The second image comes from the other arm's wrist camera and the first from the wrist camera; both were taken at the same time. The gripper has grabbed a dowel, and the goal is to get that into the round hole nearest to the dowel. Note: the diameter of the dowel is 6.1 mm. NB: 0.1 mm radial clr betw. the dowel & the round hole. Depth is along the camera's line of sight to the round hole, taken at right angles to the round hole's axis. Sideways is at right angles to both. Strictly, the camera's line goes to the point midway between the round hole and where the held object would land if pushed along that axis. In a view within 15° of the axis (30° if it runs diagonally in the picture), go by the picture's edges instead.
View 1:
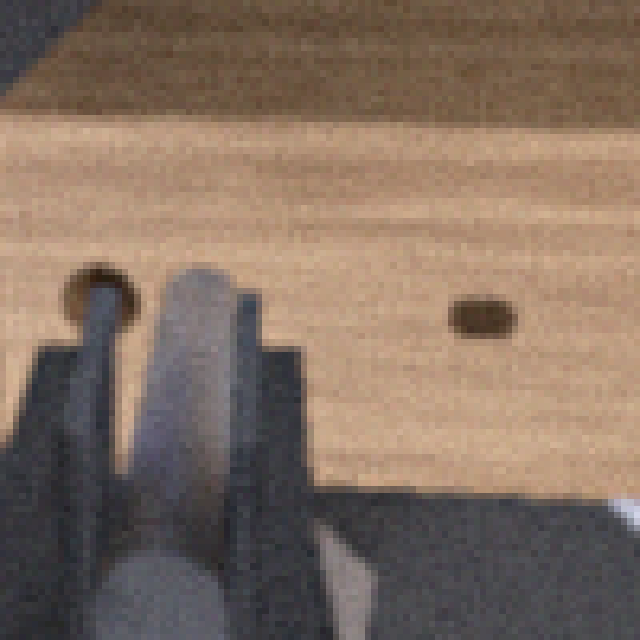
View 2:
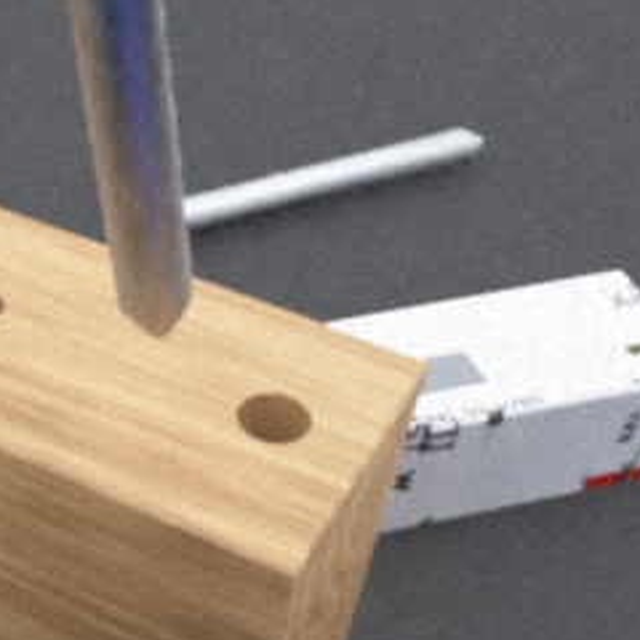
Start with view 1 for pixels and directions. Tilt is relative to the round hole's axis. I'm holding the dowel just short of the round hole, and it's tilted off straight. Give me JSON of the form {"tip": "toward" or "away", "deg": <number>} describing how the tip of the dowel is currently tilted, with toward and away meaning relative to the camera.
{"tip": "away", "deg": 10}

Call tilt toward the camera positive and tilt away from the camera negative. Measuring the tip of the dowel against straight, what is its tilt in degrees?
-10°

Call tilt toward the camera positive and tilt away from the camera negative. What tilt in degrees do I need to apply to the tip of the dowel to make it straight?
+10°

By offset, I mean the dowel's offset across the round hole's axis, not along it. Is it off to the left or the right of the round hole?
right

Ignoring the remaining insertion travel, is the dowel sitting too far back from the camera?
No.

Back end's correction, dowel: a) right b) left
b

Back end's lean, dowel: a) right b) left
a

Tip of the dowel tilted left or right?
Left
